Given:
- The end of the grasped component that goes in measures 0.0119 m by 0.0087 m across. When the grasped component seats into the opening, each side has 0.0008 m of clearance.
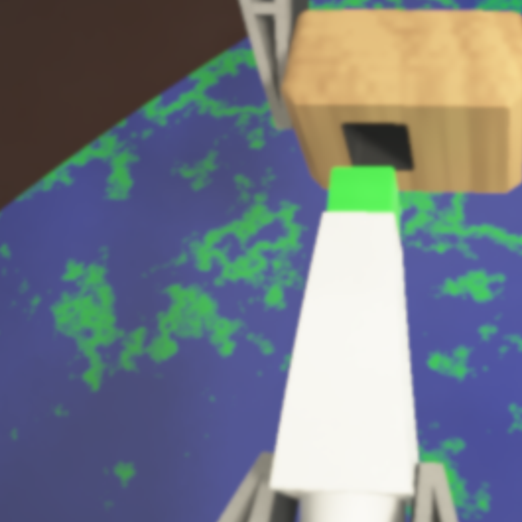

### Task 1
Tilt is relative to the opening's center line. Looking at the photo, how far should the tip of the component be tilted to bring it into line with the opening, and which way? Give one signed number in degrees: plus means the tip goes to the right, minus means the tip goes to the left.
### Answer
2°
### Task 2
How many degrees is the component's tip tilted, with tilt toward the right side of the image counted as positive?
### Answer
-2°
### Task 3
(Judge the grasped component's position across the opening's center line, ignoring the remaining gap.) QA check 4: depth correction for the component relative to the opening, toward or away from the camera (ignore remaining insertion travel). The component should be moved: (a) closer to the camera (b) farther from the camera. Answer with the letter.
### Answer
b
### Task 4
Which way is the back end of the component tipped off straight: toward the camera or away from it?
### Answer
The back end is tipped away from the camera.
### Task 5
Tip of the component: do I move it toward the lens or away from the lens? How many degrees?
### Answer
Away from the lens, 3°
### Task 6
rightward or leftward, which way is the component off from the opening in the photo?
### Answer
leftward
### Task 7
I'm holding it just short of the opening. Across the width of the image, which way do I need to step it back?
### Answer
To the right.
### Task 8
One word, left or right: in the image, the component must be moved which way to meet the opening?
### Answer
right
